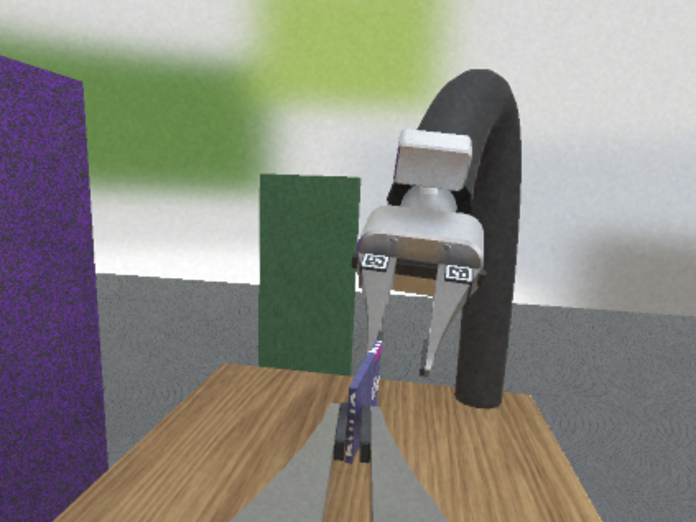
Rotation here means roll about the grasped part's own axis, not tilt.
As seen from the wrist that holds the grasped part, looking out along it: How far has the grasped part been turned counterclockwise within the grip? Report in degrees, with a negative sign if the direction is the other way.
0.1
